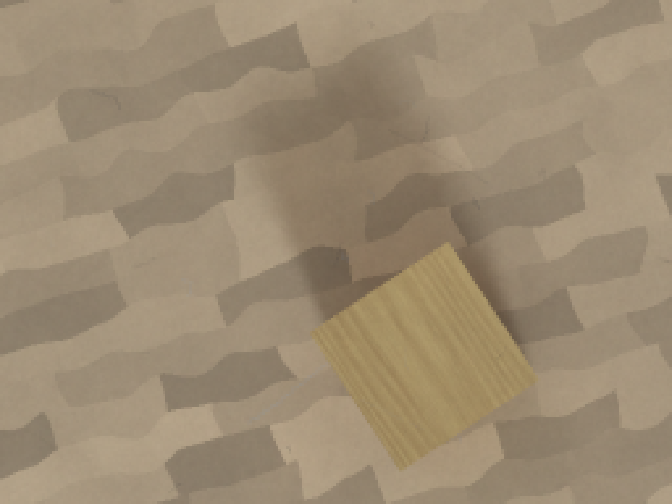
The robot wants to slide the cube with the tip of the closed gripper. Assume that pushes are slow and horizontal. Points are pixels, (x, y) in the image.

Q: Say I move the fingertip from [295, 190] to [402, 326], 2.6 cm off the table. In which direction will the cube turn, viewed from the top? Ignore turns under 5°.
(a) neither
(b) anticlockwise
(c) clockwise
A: a

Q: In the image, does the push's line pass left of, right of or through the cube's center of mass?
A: Through it

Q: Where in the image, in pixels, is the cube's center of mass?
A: [428, 354]

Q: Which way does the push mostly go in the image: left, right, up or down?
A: down
